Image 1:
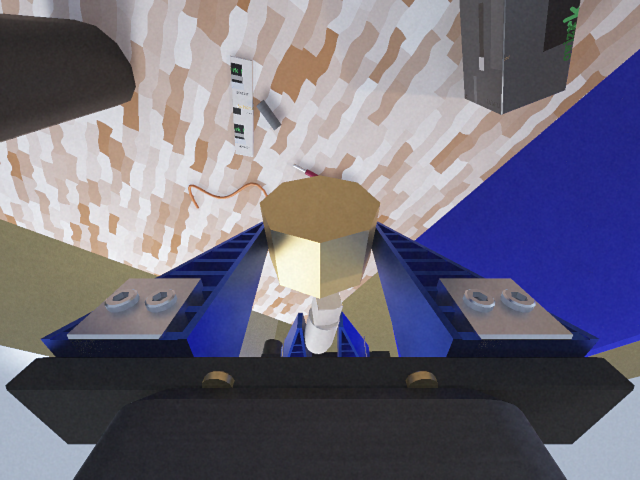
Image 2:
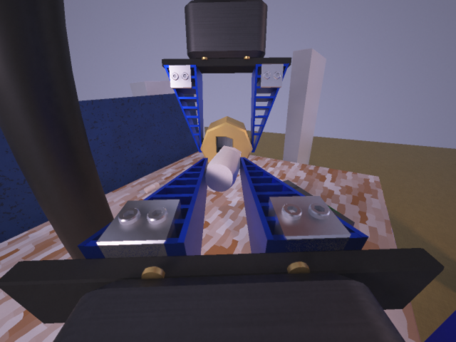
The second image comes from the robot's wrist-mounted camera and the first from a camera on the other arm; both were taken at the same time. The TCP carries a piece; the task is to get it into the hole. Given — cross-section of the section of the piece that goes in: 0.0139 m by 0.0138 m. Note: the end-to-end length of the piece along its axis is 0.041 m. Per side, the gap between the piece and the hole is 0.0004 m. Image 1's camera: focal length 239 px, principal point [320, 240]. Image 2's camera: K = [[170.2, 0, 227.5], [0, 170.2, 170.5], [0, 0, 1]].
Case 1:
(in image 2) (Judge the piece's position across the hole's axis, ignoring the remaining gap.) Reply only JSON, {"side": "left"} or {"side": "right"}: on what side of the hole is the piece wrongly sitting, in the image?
{"side": "right"}
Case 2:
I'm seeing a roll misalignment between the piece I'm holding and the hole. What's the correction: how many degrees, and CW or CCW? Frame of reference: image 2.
9° CCW
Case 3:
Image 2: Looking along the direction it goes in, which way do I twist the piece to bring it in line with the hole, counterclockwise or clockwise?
Twist it 9° counterclockwise.
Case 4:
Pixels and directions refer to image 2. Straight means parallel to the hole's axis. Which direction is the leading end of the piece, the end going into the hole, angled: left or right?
right
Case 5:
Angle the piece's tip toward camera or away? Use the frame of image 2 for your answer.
toward
